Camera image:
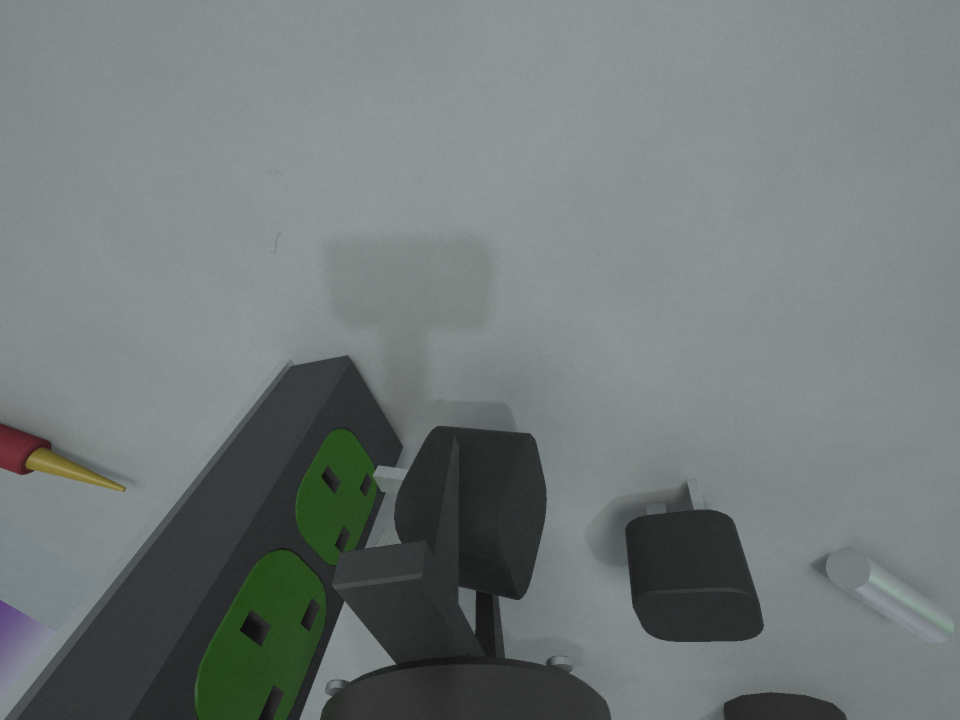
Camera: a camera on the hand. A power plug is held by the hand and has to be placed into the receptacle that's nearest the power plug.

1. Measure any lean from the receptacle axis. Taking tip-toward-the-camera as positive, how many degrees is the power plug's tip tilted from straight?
-1.5 degrees
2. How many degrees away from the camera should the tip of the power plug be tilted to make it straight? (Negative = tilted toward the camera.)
-1.5°
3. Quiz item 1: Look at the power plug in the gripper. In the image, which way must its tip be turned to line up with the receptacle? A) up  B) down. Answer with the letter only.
B
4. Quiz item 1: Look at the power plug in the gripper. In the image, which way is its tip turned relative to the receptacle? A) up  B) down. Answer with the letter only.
A
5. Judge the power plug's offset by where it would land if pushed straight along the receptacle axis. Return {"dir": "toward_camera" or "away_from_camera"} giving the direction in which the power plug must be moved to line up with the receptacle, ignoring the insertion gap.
{"dir": "toward_camera"}
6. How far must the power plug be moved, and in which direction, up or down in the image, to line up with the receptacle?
0.9 mm up
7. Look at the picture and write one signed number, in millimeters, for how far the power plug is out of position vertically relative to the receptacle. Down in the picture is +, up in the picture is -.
+0.9 mm
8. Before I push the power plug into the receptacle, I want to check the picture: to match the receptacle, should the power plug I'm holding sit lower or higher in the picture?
higher
